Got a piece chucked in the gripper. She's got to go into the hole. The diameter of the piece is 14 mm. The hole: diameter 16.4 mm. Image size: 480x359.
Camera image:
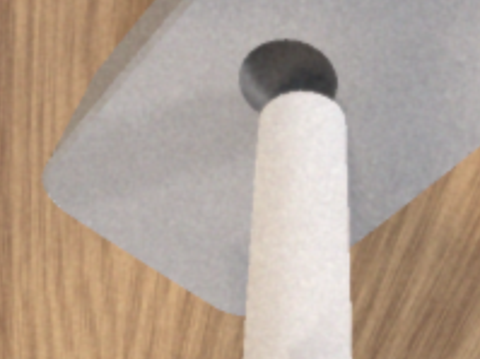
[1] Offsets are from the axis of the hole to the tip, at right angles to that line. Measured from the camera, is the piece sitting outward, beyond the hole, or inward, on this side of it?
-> Outward
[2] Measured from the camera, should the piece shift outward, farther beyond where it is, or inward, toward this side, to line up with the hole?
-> Inward
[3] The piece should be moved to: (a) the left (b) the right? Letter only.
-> a
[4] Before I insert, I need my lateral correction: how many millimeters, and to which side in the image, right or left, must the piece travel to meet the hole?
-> 3.3 mm, left
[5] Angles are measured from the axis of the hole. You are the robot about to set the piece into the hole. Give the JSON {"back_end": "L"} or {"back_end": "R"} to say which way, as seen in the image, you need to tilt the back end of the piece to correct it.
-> {"back_end": "L"}
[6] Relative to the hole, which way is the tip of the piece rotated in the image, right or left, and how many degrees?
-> Left, 5 degrees
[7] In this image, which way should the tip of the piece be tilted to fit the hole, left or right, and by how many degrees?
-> Right, 5 degrees
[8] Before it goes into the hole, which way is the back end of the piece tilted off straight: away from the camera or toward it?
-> The back end is tilted 10° away from the camera.
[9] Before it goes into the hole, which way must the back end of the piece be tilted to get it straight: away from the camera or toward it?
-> The back end must be tilted 10° toward the camera.
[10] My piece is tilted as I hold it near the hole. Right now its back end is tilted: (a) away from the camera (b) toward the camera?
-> a
